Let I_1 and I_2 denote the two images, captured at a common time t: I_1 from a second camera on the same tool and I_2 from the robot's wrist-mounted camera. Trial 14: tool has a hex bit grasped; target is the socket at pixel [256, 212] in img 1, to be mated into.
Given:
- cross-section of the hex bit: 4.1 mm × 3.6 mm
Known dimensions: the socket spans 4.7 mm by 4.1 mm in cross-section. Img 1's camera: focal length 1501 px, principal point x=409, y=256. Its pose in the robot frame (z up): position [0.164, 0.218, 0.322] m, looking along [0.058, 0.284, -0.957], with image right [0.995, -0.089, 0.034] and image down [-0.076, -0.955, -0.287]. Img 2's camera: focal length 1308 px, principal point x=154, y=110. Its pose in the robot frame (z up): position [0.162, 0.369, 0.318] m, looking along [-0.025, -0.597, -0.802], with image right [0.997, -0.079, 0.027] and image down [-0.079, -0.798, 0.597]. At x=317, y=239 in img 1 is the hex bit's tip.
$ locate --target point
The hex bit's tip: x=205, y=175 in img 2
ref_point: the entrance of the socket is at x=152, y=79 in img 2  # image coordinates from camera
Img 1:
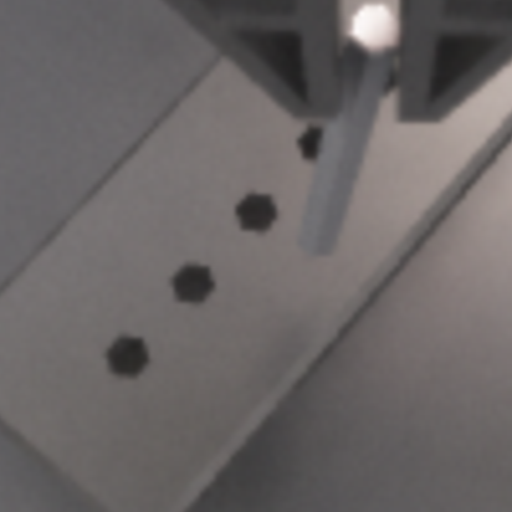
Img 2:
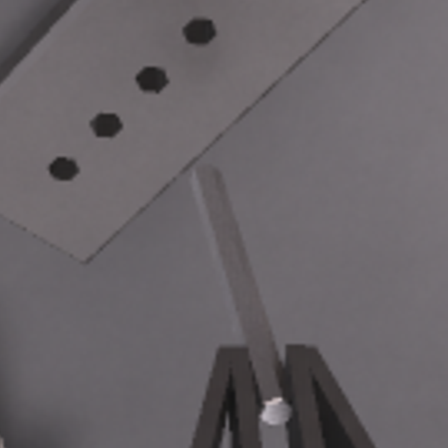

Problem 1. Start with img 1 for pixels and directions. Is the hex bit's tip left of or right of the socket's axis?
Right

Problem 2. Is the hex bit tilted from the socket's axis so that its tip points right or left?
Left

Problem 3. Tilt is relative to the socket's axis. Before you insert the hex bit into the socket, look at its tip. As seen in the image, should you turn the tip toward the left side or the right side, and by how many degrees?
The right side, 7 degrees

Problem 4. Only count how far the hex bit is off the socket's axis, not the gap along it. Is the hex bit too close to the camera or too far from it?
Too close
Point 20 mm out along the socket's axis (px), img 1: x=242, y=142
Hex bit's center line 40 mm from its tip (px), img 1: x=373, y=39
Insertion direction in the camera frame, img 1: [-0.03, 0.29, 0.96]
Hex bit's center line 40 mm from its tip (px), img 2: x=273, y=401
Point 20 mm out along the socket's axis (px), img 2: x=156, y=175
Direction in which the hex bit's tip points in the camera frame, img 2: [-0.15, -0.55, 0.82]
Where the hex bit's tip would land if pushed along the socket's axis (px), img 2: x=200, y=118
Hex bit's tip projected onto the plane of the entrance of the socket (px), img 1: x=320, y=275

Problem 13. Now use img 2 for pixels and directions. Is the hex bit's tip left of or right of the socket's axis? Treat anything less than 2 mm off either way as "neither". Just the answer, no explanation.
Right

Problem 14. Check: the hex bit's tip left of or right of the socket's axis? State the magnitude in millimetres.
Right, 6.1 mm
